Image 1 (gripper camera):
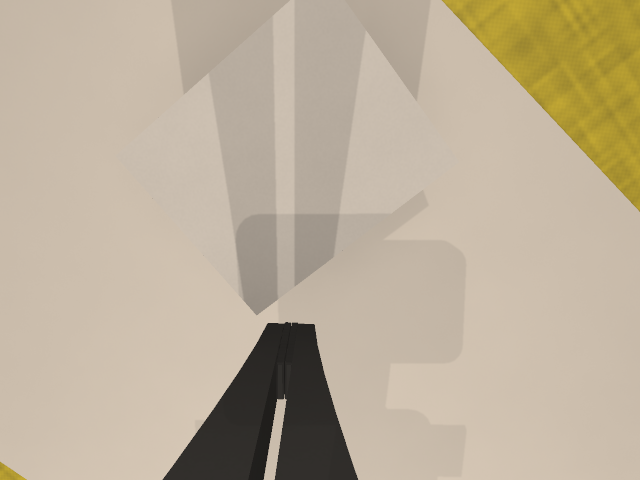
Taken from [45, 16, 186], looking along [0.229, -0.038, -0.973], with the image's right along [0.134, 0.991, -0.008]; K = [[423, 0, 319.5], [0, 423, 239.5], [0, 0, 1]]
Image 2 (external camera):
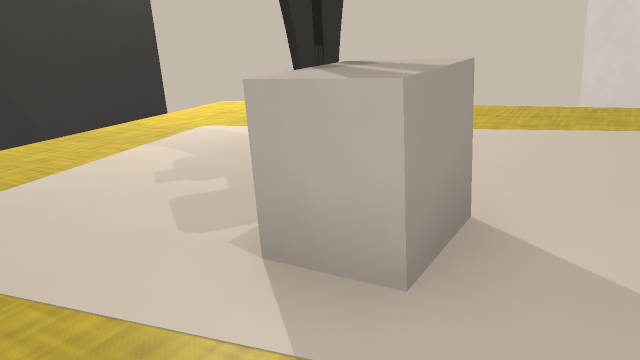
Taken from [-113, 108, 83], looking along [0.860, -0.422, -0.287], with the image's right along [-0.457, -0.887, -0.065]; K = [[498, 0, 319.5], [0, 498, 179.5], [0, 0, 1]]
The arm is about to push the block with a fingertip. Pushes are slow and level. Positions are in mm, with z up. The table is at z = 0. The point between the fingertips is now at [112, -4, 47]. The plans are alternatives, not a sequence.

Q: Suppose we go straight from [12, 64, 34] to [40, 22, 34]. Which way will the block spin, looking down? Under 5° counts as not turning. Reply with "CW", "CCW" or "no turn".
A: no turn

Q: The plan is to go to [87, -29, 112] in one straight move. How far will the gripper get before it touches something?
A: All the way

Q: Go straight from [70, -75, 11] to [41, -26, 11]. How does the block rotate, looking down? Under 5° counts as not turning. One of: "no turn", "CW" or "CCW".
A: CW

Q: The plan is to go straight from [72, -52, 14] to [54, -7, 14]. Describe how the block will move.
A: It slides along with almost no turn.

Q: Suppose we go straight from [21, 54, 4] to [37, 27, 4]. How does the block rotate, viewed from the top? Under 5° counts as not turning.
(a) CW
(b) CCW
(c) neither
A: c

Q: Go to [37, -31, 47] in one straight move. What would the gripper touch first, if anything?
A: The block
